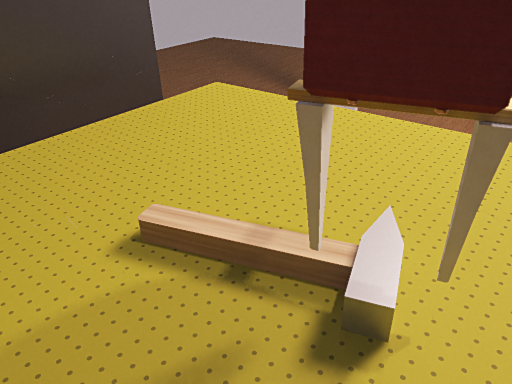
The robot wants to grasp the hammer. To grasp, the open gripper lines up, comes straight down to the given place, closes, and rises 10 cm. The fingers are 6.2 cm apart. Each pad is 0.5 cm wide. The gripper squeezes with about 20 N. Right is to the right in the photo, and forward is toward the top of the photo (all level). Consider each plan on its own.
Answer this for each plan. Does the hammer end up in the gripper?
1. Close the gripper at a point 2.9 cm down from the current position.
Yes
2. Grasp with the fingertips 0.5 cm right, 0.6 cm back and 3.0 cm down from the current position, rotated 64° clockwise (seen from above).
No
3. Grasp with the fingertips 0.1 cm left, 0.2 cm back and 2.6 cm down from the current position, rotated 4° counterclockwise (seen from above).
Yes
